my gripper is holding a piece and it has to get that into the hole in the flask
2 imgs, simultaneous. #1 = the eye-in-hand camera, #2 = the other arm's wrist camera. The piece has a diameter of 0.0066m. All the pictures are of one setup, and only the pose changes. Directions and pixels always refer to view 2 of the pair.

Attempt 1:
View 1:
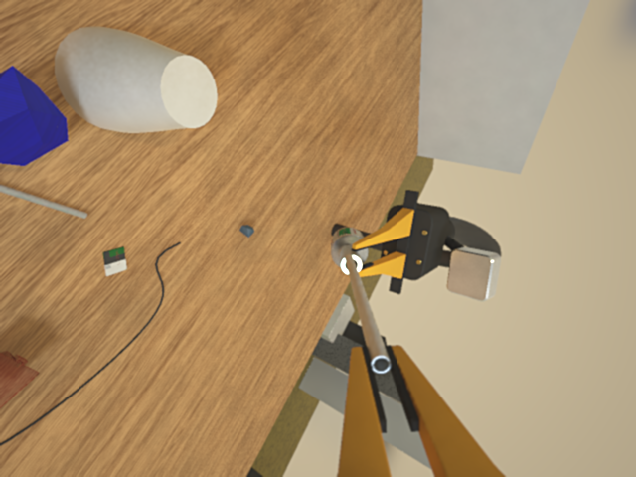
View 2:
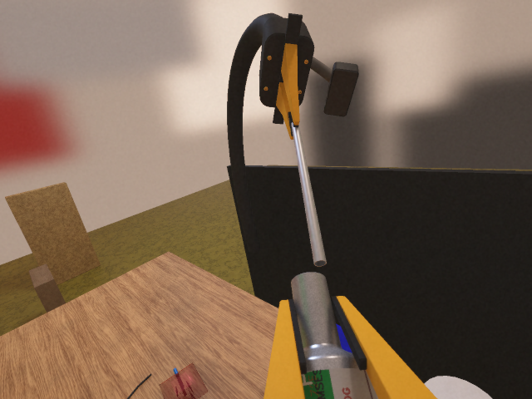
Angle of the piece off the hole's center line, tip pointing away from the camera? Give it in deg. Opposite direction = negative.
2
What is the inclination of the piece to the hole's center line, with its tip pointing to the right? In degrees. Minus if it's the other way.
-2
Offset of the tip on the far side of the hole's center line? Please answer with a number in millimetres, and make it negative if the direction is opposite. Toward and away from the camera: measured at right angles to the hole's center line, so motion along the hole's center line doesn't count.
4.8
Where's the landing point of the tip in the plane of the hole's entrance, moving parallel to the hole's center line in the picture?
(324, 282)
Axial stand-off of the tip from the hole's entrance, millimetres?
10.9 mm

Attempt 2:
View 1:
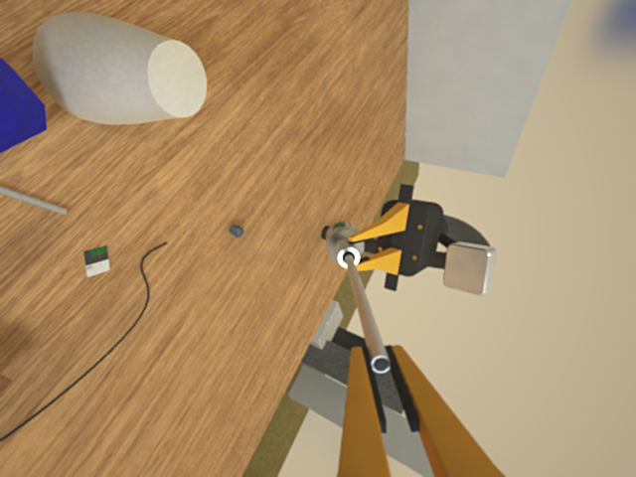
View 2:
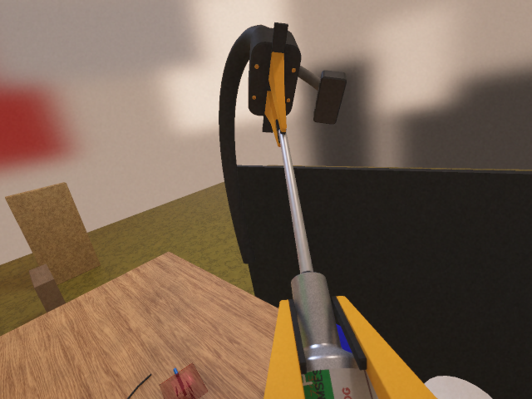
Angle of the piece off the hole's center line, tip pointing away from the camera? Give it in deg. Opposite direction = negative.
0
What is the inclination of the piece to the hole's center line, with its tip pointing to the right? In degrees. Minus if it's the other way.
0
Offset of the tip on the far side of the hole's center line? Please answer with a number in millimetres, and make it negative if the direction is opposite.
0.0
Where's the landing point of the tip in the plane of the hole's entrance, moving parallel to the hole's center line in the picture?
(308, 280)
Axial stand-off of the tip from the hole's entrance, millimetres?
3.5 mm
